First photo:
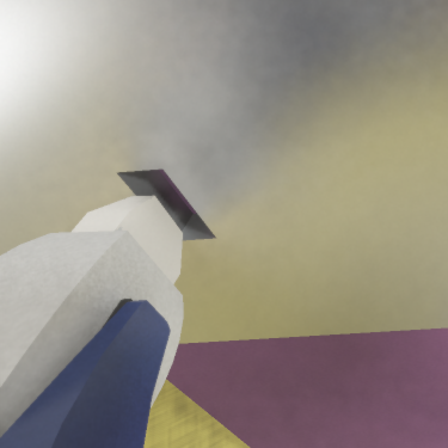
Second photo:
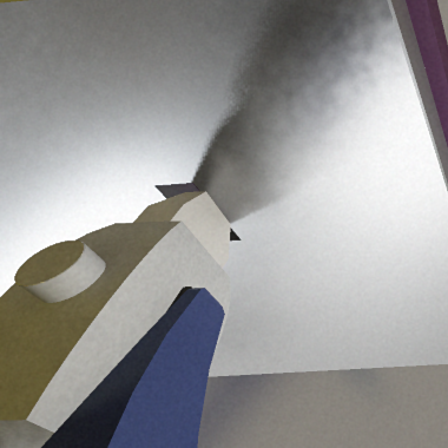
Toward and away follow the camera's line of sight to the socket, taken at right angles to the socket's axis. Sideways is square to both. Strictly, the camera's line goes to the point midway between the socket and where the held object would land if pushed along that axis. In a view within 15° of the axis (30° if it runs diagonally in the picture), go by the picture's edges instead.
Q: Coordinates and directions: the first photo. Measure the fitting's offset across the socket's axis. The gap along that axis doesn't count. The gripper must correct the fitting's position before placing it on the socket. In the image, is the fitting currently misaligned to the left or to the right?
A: To the left
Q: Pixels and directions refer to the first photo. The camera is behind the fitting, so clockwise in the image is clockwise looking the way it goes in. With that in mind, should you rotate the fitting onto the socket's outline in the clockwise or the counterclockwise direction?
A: Rotate it in the counterclockwise direction.
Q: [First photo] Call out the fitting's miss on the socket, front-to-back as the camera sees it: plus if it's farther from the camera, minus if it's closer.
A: +3.2 mm
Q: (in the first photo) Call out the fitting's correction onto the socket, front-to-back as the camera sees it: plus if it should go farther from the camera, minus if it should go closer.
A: -3.2 mm
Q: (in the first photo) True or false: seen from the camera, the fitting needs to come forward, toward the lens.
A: True
